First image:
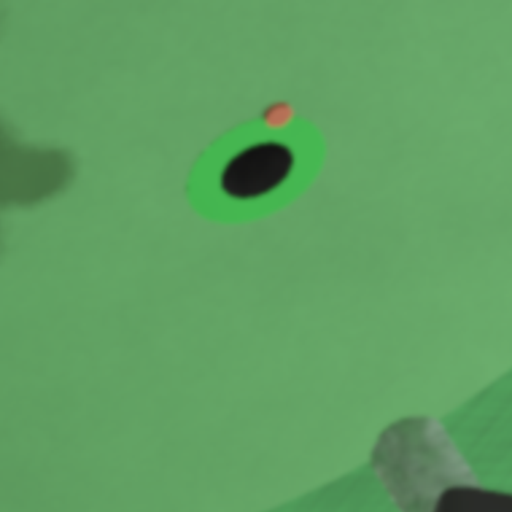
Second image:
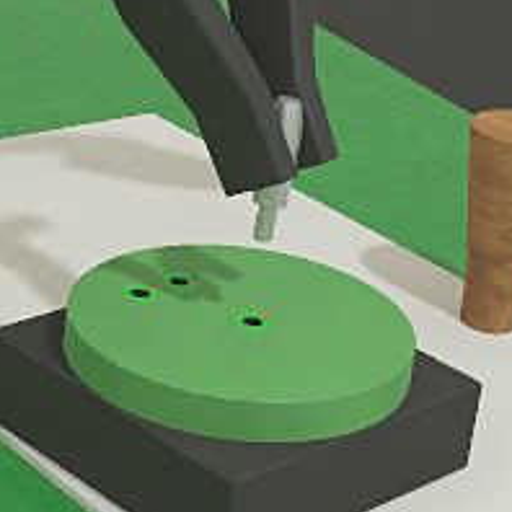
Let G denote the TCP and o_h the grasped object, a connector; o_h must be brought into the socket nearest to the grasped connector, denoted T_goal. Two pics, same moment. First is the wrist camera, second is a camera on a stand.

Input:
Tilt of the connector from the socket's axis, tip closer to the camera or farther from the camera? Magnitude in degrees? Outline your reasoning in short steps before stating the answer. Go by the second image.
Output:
If it were straight, the connector would be seen about 67° from end-on
It's seen about 72° from end-on
Its tail end leans 72 - 67 = 5° farther from the camera, so its tip points closer to the camera
Answer: Closer, 5°
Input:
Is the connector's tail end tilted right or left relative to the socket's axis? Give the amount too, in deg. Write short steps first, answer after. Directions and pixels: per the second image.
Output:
Tip at (261, 239)
30 mm back along its center line: (282, 137)
If it were straight, that would be at (274, 139)
The difference has a component of 7.0 px right
At about 3.67 px/mm, that's 7.0 / 3.67 = 1.9 mm
Its tail end leans asin(1.9 / 30) = 4° that way, so its tip points left
Answer: Right, 4°
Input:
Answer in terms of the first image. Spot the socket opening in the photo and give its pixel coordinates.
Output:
(256, 170)
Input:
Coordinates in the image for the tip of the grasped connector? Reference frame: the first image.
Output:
(400, 436)
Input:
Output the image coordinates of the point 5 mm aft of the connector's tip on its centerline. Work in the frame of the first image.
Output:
(434, 488)
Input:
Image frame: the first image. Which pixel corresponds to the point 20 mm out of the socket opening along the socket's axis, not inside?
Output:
(373, 375)
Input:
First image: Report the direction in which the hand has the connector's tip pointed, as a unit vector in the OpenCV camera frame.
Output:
[-0.51, -0.73, 0.46]
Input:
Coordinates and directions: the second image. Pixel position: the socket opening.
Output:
(252, 321)
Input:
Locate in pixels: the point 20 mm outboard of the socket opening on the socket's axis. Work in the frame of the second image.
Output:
(260, 258)
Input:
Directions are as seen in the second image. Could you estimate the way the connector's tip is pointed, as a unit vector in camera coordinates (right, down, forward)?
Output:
[-0.17, 0.93, 0.33]
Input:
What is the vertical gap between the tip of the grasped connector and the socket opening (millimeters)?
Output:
25.4 mm
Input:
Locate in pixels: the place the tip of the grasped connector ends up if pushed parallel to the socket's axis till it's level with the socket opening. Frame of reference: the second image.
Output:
(251, 321)
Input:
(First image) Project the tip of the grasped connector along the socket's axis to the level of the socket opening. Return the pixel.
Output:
(249, 171)
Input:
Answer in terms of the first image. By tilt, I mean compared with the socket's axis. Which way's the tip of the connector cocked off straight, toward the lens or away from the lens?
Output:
Away
